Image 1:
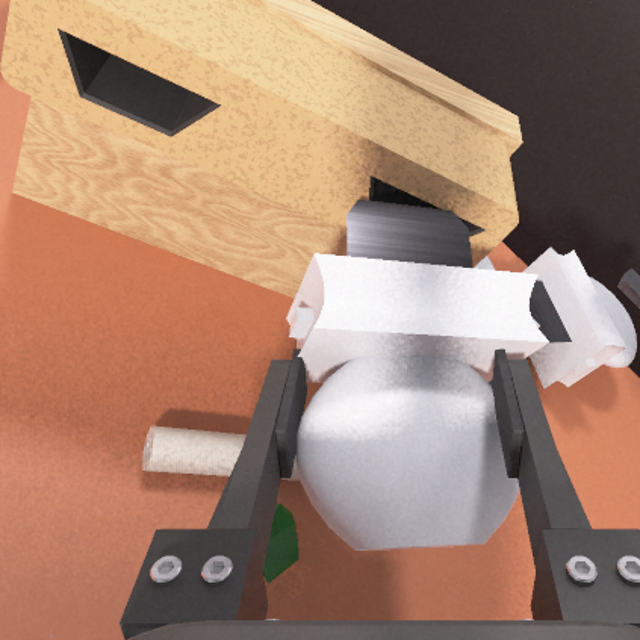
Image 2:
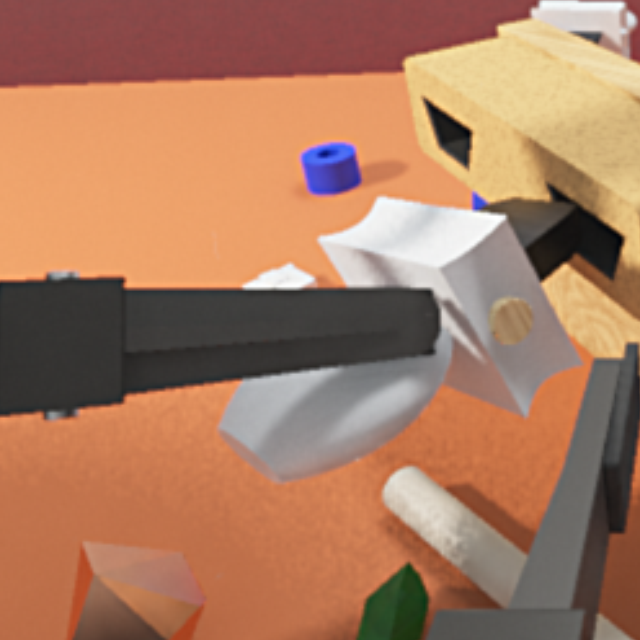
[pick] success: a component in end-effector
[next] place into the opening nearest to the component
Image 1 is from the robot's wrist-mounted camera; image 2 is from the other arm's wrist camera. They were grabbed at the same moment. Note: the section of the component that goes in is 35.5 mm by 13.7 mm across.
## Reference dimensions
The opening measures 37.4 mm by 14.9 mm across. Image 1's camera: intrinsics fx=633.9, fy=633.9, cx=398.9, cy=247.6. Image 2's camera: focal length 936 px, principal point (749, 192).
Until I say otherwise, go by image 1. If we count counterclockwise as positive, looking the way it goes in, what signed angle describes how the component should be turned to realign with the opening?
-13°
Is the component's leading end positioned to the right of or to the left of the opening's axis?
Left
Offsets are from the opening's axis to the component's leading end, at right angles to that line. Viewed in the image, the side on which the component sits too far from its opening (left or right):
Left
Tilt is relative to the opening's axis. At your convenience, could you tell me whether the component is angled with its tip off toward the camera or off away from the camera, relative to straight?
Toward
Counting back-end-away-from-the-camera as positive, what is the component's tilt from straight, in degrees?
17 degrees
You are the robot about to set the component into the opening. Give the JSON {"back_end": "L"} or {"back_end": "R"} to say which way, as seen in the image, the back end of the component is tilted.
{"back_end": "R"}
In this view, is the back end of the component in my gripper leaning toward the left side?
No
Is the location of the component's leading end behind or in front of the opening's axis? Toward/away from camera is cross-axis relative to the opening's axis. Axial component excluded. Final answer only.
In front
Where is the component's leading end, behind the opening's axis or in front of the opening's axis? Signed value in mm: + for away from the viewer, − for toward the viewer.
-7.1
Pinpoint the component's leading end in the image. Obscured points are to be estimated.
(400, 214)
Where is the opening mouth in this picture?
(415, 221)
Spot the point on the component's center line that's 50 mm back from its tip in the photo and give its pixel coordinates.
(411, 385)
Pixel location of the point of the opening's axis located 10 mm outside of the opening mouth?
(415, 245)
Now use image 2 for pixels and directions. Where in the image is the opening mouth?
(585, 235)
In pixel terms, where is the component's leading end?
(553, 217)
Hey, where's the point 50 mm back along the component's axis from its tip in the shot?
(396, 340)
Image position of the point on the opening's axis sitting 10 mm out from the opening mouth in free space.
(551, 248)
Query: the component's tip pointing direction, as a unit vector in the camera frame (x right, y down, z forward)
[0.60, -0.54, 0.59]
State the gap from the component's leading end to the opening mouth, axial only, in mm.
4.8 mm
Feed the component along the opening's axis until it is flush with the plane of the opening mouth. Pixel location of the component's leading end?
(569, 211)
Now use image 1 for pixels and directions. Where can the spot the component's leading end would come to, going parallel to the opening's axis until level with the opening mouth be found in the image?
(400, 203)
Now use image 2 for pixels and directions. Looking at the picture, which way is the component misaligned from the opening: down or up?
Up
